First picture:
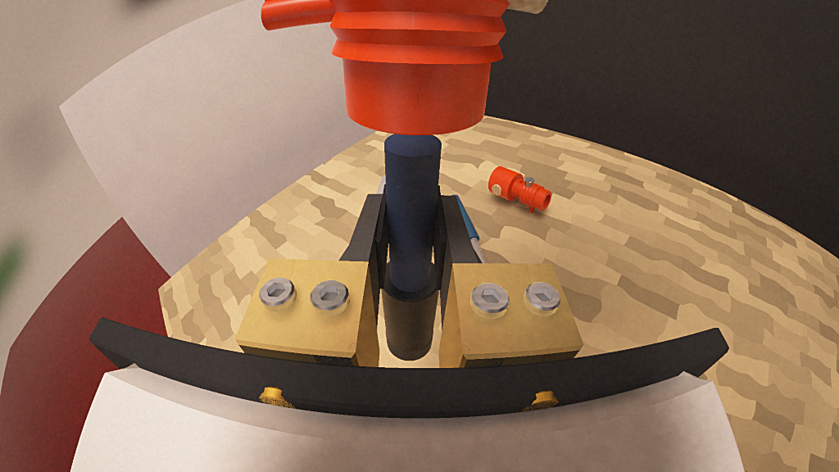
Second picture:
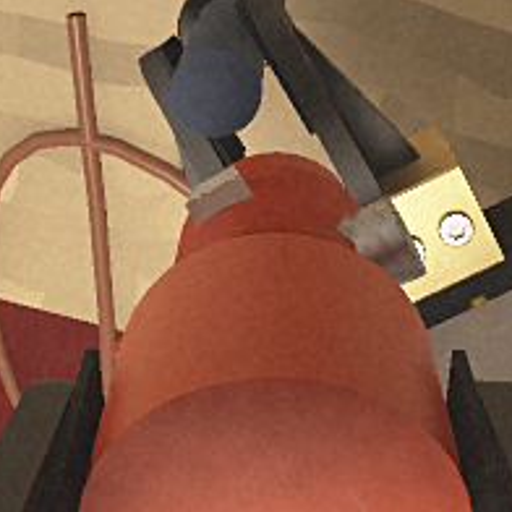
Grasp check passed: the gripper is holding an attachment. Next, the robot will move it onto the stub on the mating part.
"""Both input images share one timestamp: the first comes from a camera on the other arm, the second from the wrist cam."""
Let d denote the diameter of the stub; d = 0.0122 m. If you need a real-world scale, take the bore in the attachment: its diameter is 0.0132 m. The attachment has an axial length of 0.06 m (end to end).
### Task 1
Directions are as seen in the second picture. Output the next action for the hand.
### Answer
Move the attachment 9.4 mm left and 12.6 mm toward the camera. Then slide it straight on.
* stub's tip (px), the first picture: [413, 142]
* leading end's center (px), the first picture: [415, 107]
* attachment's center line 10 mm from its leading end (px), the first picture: [417, 40]
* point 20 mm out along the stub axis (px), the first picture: [415, 49]
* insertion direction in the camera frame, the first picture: [-0.03, 0.72, 0.70]
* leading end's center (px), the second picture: [276, 226]
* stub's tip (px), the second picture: [215, 93]
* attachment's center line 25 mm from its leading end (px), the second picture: [275, 321]
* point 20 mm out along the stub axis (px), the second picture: [204, 139]
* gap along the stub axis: 13.9 mm
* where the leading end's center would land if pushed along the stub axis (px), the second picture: [276, 187]
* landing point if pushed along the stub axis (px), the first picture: [413, 184]
